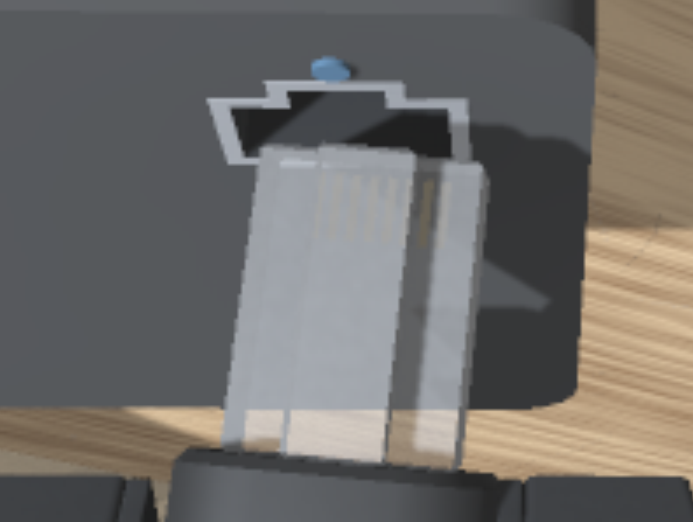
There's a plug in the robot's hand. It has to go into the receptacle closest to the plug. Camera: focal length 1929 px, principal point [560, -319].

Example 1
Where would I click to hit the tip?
[378, 160]
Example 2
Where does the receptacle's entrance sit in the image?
[343, 133]
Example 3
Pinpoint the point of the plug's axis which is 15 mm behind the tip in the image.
[343, 461]
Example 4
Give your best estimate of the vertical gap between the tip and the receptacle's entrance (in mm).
2.5 mm
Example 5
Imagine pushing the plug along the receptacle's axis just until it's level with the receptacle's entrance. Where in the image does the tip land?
[381, 116]
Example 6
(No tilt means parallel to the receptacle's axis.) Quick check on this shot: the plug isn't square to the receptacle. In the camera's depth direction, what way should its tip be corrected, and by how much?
Away from the camera, 16°
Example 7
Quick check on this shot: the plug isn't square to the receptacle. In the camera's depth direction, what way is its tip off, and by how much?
Toward the camera, 16°
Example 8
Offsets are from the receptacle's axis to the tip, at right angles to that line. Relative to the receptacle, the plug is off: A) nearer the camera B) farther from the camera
A
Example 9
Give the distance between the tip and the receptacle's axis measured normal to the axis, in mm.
3.2 mm
